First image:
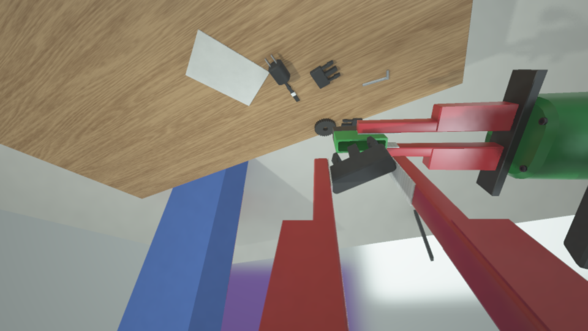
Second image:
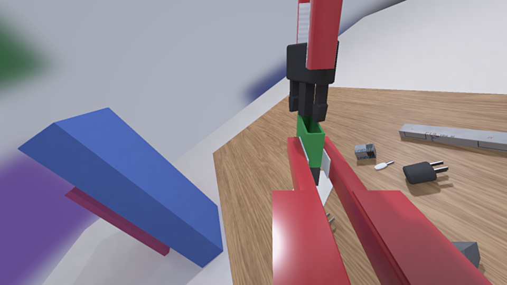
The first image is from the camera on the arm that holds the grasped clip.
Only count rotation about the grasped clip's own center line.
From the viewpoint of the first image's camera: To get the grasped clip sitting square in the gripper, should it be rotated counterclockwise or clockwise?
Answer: Clockwise
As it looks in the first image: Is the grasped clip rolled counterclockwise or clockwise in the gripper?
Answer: Counterclockwise
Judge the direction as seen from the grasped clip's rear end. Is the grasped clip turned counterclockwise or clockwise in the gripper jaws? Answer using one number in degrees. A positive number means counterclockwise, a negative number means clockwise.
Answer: 27
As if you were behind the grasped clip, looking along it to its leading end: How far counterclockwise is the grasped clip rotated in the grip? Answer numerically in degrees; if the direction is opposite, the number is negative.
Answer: 27
